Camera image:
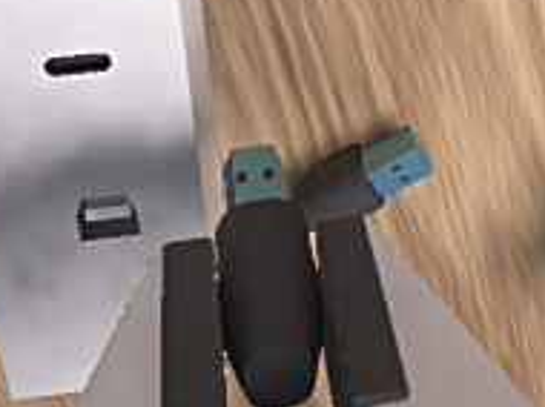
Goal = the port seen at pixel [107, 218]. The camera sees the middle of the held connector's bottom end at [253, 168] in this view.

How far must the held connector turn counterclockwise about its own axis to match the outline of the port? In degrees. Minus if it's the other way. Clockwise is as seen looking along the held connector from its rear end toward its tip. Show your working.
Across its tip, its midline runs from [223, 172] to [282, 164]
Matched to the port, that would run from [223, 172] to [282, 163]
So it's rolled about 1° clockwise
Answer: 1
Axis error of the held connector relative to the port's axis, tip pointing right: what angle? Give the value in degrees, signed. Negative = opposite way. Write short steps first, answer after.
Tip at [253, 168]
20 mm back along its center line: [269, 297]
If it were straight, that would be at [264, 315]
The difference has a component of 4.0 px right
At about 8.93 px/mm, that's 4.0 / 8.93 = 0.4 mm
Its rear end leans asin(0.4 / 20) = 1° that way, so its tip points left
Answer: -1
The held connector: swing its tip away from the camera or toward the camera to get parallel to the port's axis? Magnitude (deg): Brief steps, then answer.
If it were straight, the held connector would be seen about 47° from end-on
It's seen about 40° from end-on
Its rear end leans 47 - 40 = 7° toward the camera, so its tip points away from the camera
Answer: toward, 7°
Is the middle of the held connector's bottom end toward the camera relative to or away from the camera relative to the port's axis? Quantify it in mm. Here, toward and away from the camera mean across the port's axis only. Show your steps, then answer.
Tip at [253, 168], port at [107, 218]
Gap along the axis ≈ 3.9 mm
Pushed straight in, it lands at [251, 145]
Its miss has a component of 70.7 px toward the camera
Scale that way ≈ 5.33 px/mm
Offset = 70.7 / 5.33 = 13.3 mm
Answer: toward, 13.3 mm
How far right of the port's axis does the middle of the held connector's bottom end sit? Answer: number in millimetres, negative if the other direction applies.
20.2
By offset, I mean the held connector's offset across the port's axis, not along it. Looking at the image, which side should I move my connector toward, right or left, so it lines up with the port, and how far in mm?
Left, 20.2 mm
